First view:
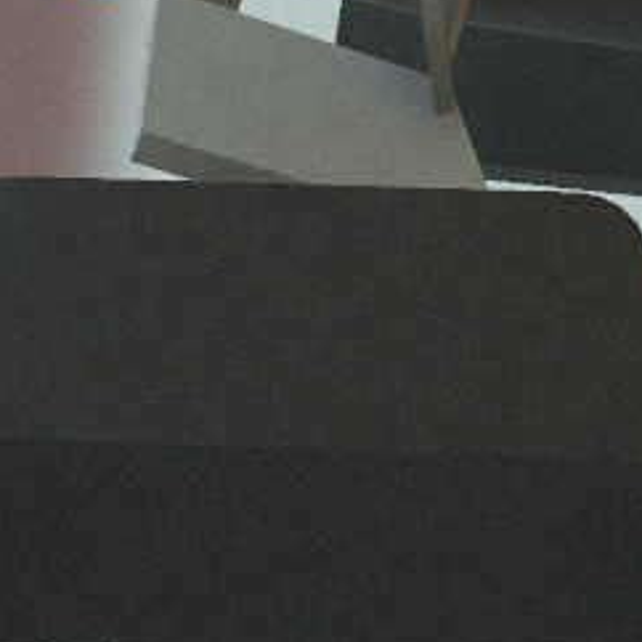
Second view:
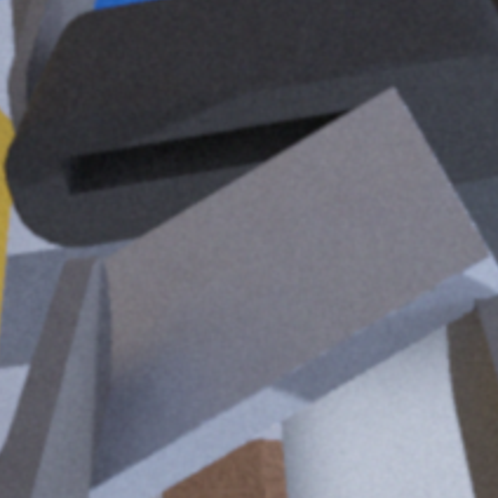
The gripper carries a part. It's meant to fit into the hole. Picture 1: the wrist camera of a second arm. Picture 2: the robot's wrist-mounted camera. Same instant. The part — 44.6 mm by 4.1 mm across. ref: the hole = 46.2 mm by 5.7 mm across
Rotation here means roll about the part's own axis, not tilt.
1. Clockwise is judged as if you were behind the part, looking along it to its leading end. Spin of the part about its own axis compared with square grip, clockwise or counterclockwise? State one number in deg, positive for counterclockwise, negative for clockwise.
30
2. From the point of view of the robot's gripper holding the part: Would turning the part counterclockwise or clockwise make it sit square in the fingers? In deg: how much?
Clockwise, 30°
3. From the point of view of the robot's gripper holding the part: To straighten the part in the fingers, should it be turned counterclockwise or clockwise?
Clockwise
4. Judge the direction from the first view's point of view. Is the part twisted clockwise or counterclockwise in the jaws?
Clockwise
